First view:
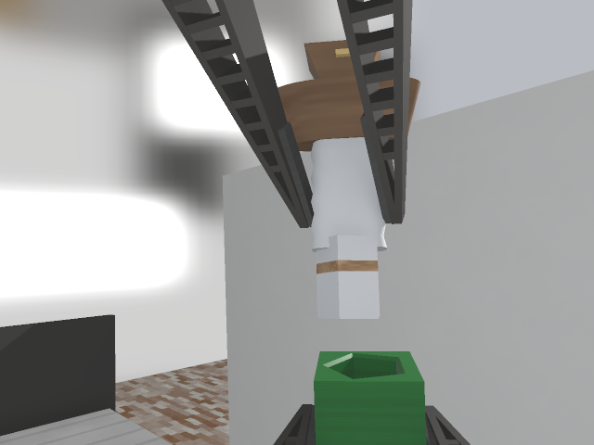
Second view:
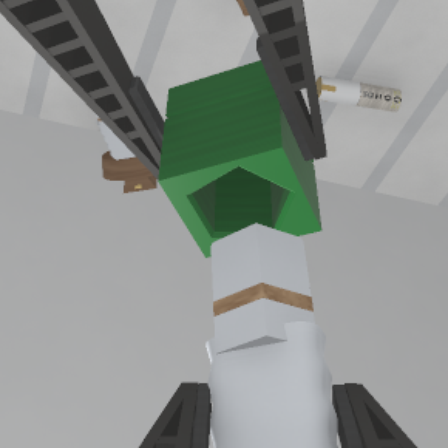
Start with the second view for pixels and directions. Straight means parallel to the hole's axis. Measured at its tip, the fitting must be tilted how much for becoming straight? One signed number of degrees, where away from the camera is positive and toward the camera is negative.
+10°

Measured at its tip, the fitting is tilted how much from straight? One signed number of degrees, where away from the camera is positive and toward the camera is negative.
-10°

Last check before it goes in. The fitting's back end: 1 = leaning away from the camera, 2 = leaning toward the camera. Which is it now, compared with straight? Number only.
1

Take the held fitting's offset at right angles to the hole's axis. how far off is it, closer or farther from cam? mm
closer, 2.7 mm

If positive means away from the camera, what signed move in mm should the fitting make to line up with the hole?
+2.7 mm

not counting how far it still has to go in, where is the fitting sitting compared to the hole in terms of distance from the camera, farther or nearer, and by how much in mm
nearer, 2.7 mm

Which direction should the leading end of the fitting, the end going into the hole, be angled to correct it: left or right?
right

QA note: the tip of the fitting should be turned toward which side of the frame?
Right

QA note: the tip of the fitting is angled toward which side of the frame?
Left

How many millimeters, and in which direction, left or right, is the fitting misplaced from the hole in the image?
3.0 mm, right

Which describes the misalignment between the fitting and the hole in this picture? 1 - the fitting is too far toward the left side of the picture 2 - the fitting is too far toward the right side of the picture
2
